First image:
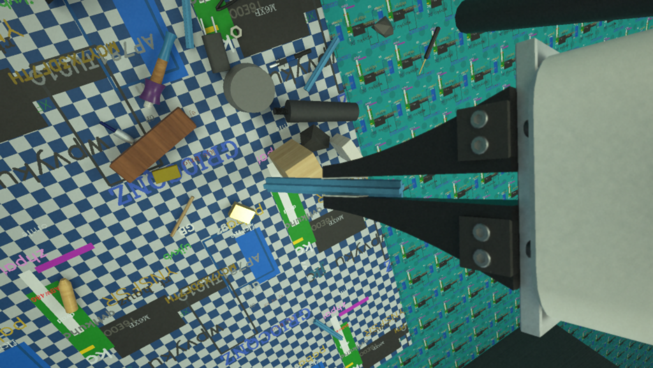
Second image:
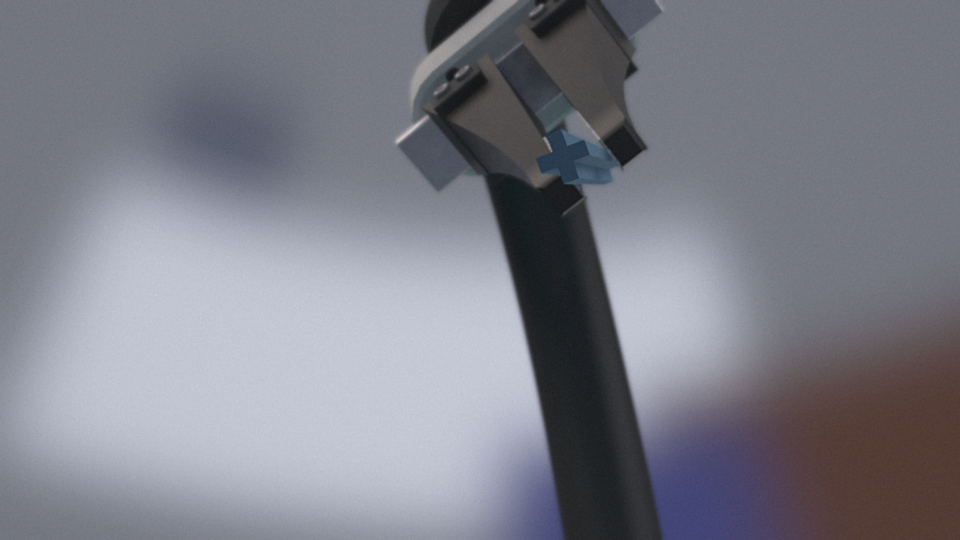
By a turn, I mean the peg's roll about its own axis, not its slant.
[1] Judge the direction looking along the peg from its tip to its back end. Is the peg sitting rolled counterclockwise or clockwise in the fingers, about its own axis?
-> clockwise
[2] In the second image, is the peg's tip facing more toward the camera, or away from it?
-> toward
